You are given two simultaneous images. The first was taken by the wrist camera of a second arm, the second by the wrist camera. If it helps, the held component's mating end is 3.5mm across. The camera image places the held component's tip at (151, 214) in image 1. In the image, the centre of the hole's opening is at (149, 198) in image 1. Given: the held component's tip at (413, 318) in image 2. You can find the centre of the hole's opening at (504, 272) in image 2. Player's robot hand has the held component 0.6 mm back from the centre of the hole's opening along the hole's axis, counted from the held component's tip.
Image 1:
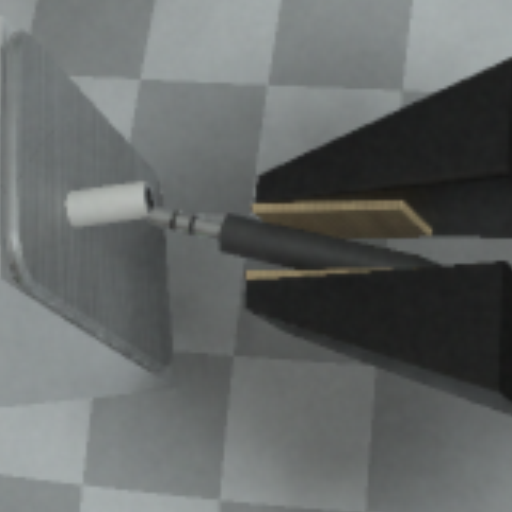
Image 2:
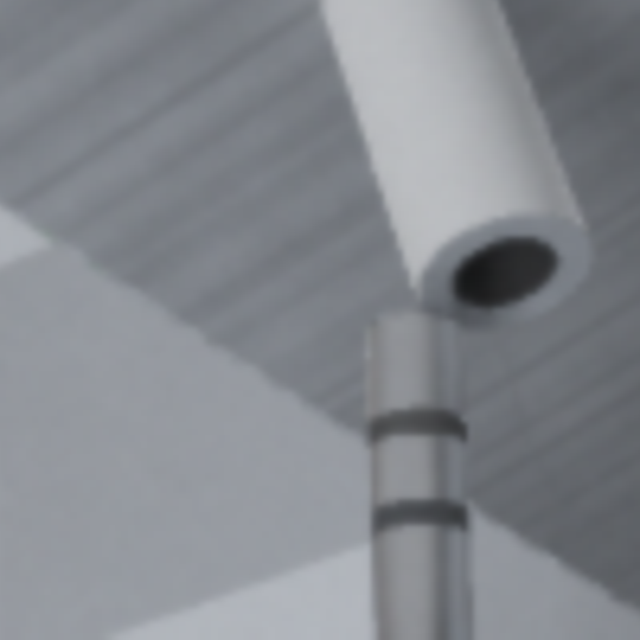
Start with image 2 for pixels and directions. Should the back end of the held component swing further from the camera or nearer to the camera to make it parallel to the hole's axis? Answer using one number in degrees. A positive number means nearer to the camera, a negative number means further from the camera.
14
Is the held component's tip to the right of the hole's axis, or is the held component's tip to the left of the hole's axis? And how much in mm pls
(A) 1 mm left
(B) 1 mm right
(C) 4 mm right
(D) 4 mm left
D
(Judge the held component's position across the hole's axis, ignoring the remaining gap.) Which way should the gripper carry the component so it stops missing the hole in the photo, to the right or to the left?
It should carry it to the right.
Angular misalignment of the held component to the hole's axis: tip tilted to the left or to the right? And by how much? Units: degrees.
Right, 15°
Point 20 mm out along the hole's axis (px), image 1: (255, 183)
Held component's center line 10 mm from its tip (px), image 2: (421, 574)
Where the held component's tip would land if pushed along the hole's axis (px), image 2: (409, 307)
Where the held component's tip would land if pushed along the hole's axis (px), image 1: (148, 215)
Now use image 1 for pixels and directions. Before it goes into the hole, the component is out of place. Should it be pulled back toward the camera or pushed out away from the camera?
Pushed out
